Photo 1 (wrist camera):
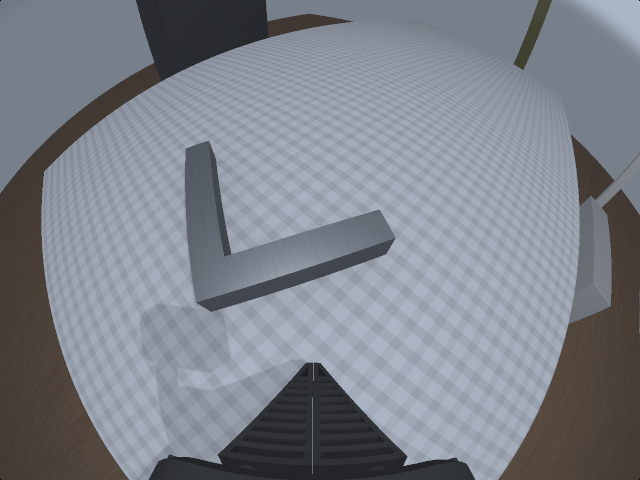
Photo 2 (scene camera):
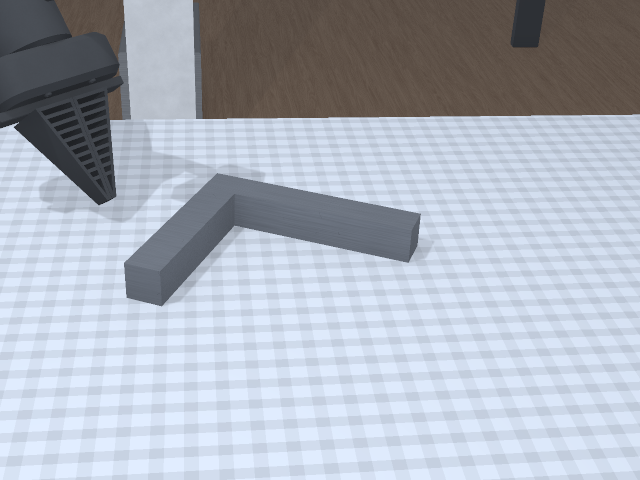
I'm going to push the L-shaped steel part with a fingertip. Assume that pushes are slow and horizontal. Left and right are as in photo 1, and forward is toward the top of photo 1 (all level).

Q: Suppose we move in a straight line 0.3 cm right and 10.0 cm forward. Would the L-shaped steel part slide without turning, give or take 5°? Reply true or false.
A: false

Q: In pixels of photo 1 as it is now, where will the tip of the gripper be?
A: (319, 213)
